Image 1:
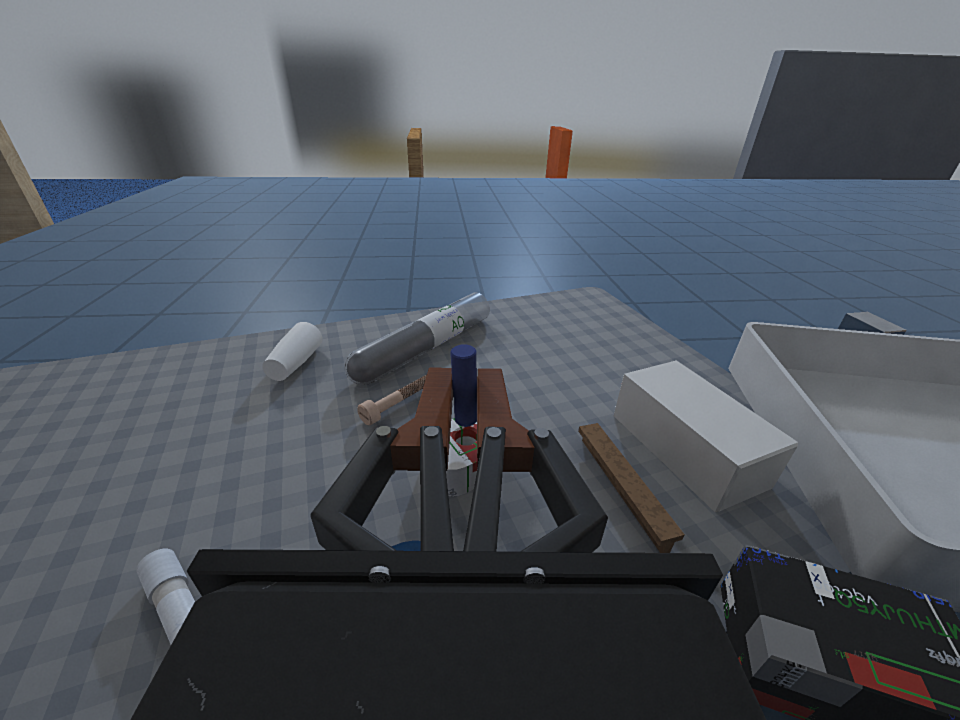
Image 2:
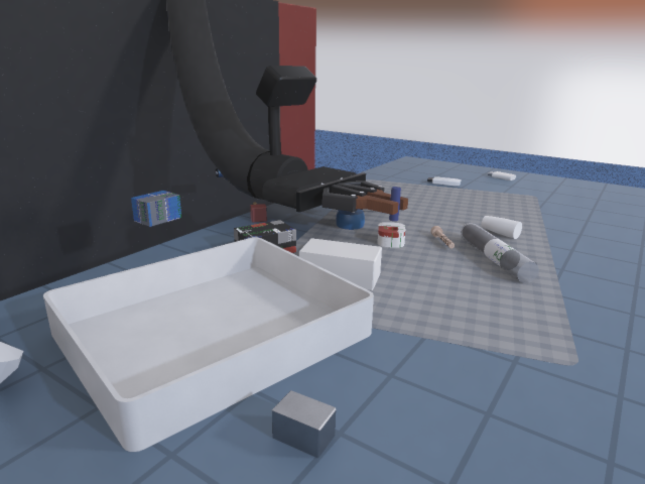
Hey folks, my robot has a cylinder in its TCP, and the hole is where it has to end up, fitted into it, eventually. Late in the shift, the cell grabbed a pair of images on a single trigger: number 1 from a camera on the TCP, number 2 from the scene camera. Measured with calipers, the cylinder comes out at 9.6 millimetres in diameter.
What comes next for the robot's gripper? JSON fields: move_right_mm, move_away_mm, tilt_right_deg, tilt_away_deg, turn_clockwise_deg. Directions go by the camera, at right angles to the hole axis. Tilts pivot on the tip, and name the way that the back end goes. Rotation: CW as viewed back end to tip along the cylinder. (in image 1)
{"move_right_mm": 0.0, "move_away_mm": 0.1, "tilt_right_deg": 2, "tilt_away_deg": 1, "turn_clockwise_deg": 0}
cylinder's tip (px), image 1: (466, 419)
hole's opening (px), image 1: (466, 435)
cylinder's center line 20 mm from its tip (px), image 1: (464, 380)
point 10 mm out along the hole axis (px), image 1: (466, 417)
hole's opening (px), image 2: (393, 228)
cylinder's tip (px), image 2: (393, 220)
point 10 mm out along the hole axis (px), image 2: (393, 219)
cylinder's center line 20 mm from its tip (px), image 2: (395, 201)
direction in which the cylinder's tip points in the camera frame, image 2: [-0.03, 0.95, 0.32]
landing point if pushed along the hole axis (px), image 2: (393, 228)
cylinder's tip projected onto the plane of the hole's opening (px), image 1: (466, 435)
